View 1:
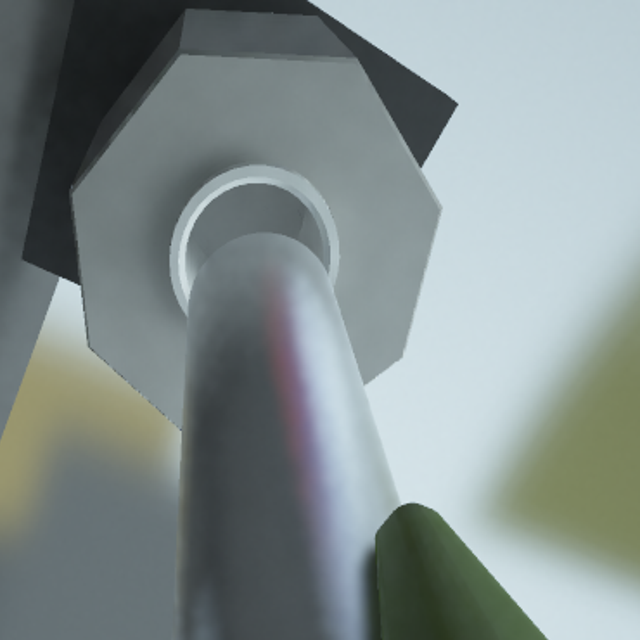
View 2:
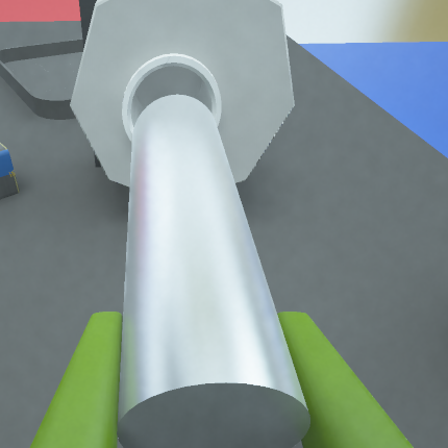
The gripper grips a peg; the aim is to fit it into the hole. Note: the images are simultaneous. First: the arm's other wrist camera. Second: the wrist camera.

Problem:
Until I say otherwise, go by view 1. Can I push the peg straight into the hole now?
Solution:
Yes. It's lined up and straight, so guide it straight in.
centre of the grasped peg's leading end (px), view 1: (260, 314)
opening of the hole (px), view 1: (254, 266)
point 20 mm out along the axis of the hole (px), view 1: (259, 304)
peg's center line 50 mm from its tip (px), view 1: (279, 461)
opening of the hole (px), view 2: (171, 113)
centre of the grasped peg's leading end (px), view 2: (174, 141)
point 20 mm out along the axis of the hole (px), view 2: (174, 135)
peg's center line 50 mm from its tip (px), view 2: (185, 226)
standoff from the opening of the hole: 25 mm
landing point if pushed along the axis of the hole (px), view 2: (171, 114)
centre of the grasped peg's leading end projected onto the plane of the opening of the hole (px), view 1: (254, 266)
